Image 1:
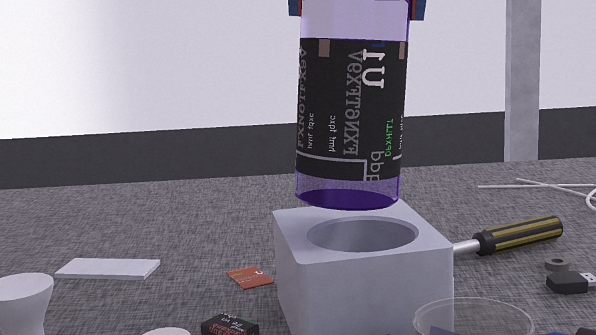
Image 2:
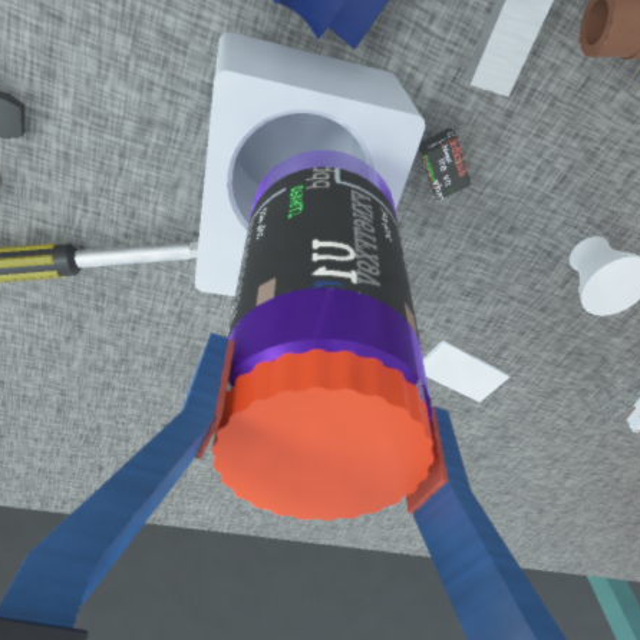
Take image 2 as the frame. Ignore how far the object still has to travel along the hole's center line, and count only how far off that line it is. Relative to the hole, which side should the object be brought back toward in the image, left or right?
Left
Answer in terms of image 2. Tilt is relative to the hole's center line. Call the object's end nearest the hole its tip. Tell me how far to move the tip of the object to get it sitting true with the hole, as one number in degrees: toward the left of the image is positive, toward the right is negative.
6°
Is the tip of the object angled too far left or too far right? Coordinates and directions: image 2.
Too far right
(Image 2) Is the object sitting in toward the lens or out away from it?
out
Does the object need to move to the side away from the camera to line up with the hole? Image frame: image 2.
No
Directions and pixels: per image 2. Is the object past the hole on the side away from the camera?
Yes
